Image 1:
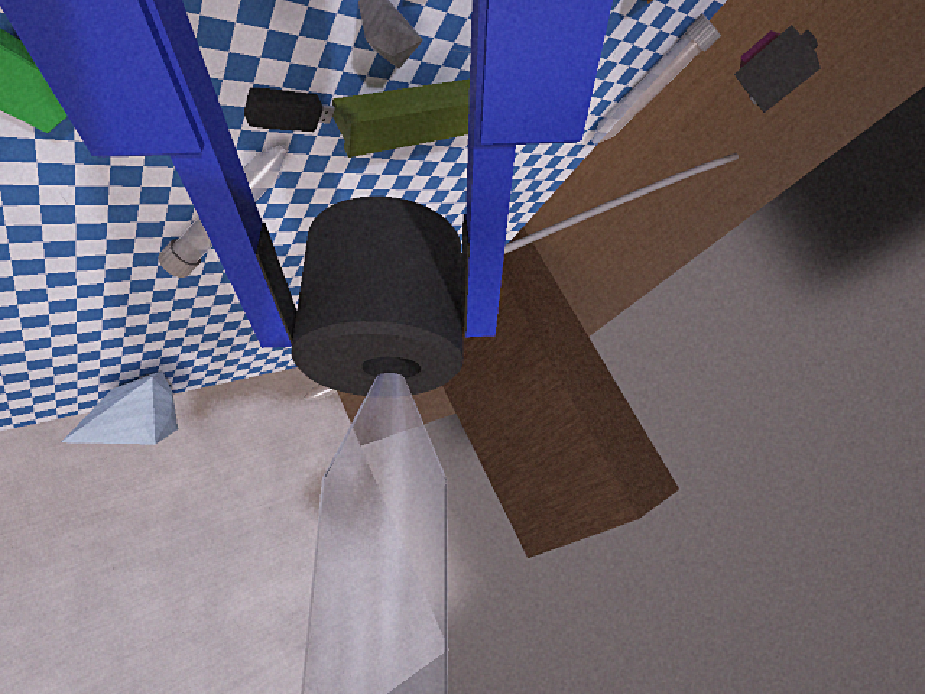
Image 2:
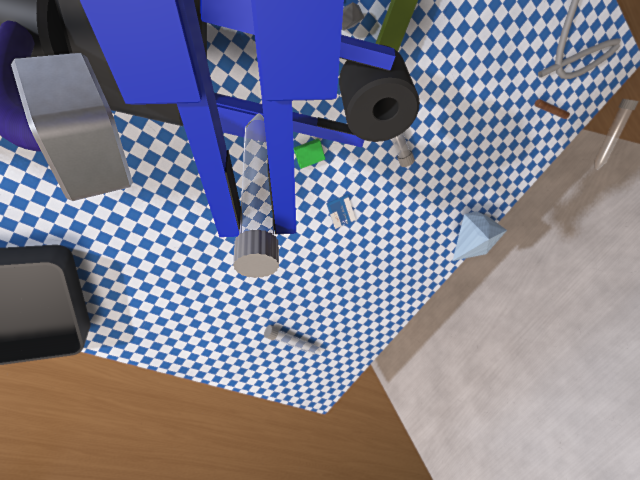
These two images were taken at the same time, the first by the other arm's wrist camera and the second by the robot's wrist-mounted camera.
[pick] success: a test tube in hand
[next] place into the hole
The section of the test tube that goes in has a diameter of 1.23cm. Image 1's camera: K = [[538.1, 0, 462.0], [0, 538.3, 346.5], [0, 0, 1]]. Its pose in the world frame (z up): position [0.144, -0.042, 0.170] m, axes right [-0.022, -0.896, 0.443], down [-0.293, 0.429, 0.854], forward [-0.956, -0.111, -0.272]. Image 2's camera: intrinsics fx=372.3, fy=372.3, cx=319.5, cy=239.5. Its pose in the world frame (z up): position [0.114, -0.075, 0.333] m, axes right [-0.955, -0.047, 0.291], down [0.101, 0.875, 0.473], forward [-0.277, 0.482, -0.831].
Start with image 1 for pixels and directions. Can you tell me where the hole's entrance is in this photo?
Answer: [391, 370]
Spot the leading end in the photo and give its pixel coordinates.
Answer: [390, 378]
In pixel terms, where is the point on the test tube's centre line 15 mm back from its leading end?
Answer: [383, 523]
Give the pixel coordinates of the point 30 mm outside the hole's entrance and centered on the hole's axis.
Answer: [385, 488]
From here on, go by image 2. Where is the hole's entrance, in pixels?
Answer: [385, 109]
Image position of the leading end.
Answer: [259, 116]
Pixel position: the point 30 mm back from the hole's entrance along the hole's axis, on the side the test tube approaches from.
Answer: [396, 143]
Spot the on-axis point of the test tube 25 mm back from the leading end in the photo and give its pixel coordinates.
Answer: [258, 152]
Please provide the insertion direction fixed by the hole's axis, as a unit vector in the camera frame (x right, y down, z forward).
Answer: [-0.09, -0.81, 0.58]
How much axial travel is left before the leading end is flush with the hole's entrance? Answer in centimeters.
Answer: 3.4 cm
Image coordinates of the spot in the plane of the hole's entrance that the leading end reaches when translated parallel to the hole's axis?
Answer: [259, 76]
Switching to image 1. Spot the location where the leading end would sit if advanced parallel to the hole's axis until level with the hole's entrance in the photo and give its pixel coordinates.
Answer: [401, 150]
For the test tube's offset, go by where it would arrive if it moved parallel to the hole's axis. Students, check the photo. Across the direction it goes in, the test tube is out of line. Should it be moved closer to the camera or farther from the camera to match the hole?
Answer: Farther
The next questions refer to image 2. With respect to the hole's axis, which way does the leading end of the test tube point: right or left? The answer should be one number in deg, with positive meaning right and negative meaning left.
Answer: 0
